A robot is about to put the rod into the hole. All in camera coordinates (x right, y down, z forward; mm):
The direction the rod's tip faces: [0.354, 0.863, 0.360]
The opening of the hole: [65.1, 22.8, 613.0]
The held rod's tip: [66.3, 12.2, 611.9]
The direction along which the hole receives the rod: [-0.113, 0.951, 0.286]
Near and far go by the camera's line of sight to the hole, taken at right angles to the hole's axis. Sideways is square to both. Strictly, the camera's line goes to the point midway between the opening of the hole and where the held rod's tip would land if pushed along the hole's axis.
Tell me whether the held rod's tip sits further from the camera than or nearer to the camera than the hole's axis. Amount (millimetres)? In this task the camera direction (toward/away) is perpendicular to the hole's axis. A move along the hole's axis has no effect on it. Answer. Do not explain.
2 mm further
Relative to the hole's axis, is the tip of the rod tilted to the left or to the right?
Right
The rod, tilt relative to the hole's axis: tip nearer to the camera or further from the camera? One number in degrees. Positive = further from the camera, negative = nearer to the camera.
10
